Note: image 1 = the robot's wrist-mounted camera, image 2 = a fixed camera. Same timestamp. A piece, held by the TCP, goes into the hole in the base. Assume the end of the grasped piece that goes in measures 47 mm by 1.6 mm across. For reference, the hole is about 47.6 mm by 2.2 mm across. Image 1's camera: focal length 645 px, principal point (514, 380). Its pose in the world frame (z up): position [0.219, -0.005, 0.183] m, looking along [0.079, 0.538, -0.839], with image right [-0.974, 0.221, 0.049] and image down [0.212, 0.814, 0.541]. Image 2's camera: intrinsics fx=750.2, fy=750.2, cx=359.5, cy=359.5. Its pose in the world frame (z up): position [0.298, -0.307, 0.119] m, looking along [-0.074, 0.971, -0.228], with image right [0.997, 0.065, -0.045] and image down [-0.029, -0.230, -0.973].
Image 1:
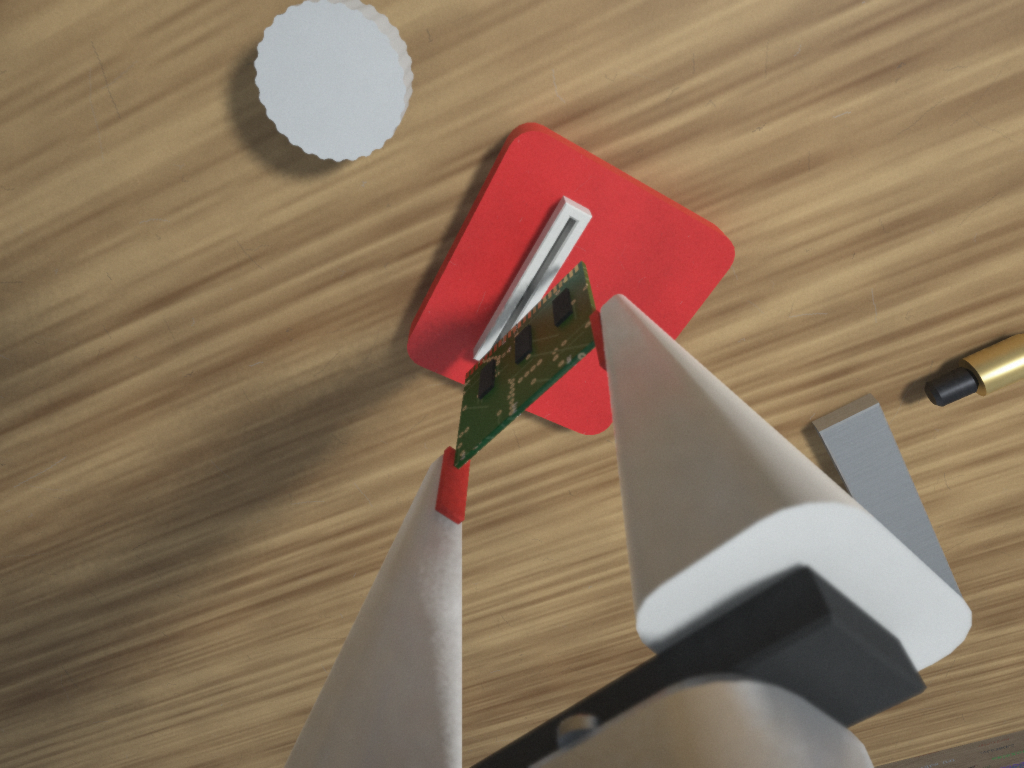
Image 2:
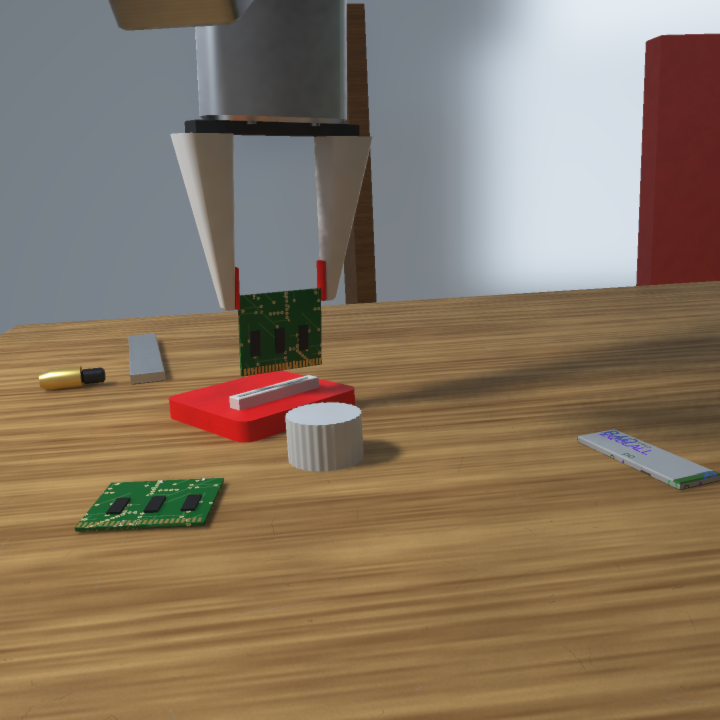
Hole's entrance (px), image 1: (529, 292)
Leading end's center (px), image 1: (522, 321)
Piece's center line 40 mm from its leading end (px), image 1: (523, 401)
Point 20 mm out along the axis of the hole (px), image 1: (534, 325)
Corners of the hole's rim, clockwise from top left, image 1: (569, 217), (576, 221), (493, 358), (487, 355)
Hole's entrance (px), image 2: (275, 386)
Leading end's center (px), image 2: (282, 370)
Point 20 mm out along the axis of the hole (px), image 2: (272, 349)
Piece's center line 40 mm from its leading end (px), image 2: (280, 296)
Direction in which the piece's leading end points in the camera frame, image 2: [0.00, 0.97, 0.26]
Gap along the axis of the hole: 8 mm
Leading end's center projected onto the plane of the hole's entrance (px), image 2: (283, 383)
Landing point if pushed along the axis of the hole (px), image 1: (521, 309)

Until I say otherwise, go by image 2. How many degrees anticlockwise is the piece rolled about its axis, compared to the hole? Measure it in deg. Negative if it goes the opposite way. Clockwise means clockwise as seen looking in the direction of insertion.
-14

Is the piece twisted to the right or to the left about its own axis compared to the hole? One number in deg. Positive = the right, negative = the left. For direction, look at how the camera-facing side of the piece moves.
-14

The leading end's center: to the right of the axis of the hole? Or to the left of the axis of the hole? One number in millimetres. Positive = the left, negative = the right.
-4

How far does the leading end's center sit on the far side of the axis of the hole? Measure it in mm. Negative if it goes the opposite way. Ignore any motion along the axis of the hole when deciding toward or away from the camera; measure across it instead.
4

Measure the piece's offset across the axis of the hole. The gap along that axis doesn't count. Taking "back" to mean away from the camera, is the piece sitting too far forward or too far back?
too far back

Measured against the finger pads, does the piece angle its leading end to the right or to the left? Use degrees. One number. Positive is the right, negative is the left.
0

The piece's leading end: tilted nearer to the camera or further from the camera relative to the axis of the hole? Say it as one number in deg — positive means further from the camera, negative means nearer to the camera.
2

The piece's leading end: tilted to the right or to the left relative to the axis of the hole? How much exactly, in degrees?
Left, 3 deg

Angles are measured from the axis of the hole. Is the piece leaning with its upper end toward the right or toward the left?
Its upper end is leaning toward the right.

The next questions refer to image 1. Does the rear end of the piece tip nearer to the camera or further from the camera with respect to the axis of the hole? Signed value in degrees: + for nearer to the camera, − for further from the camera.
1
